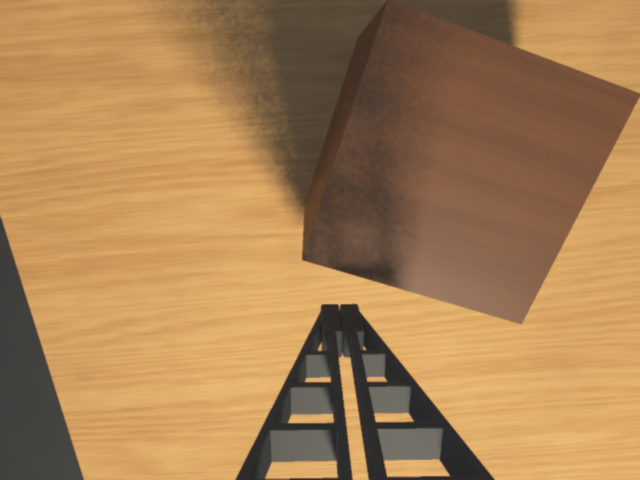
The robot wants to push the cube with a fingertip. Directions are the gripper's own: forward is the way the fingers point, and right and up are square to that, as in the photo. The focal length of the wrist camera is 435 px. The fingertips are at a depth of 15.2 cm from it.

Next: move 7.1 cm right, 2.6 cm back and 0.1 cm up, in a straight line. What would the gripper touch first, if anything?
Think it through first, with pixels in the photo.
Path of the gripper's tip: [339, 316] to [585, 353]
Height above the table: 3.1 cm to 5.7 cm
Nothing is in the way.
Answer: Nothing

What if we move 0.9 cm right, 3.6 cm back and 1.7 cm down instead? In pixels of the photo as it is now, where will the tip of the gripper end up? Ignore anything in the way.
[376, 431]

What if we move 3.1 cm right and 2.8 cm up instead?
[433, 239]

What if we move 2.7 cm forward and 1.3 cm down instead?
[334, 312]

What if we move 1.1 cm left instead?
[307, 316]
